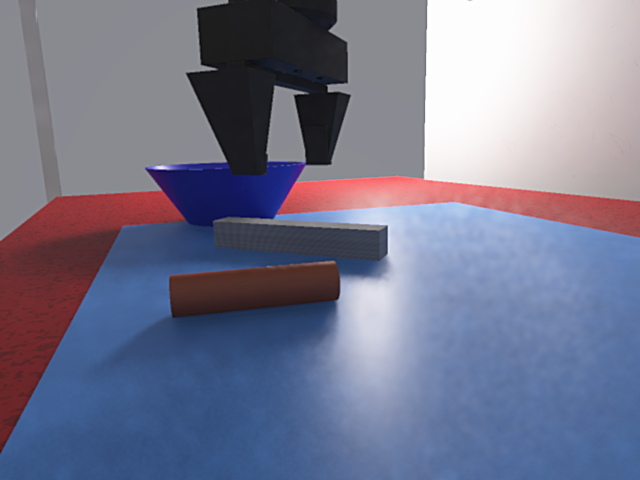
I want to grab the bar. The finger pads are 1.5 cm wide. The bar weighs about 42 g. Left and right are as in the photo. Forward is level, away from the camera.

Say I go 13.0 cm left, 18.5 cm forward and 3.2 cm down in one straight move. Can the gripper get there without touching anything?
No
